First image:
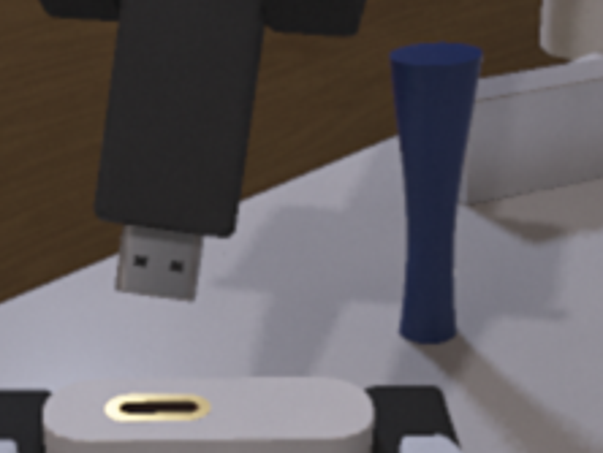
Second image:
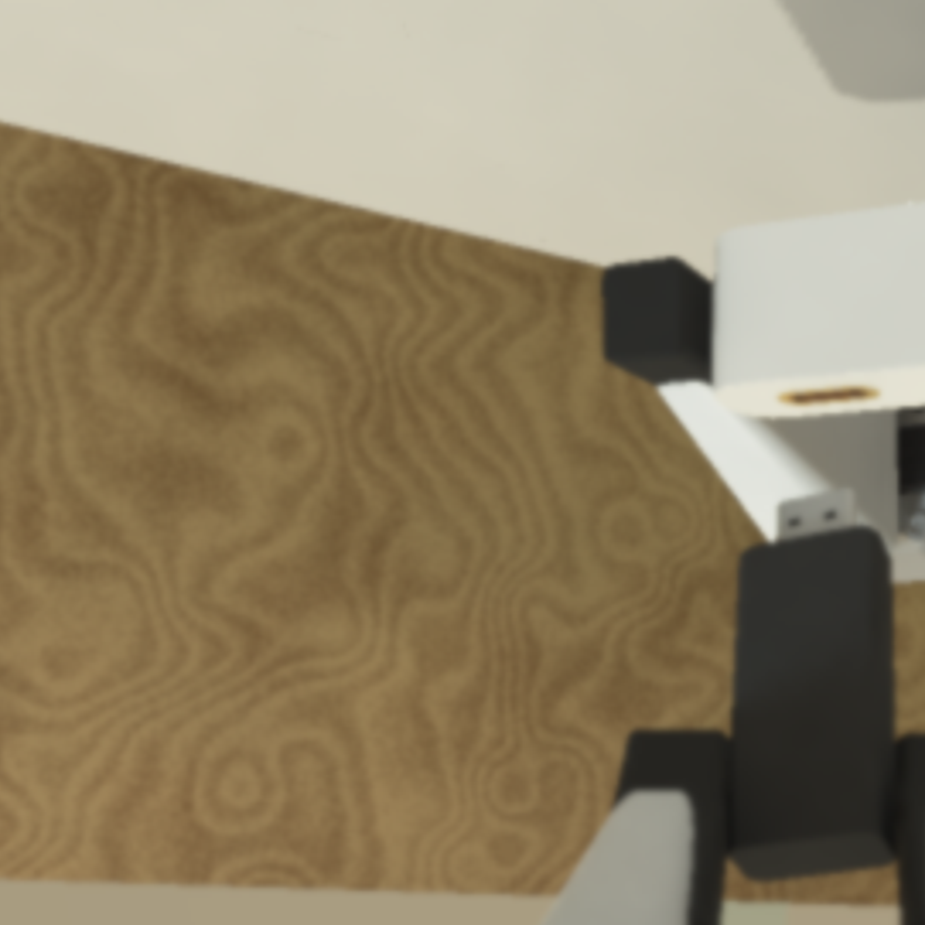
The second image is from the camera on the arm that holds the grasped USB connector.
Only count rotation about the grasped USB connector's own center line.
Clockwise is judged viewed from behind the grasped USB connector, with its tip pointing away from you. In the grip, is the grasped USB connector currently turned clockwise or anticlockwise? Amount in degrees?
18.4 deg anticlockwise
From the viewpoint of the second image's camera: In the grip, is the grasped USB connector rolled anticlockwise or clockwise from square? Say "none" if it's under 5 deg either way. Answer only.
Anticlockwise
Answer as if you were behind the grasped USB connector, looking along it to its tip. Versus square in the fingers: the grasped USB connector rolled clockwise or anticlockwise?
Anticlockwise
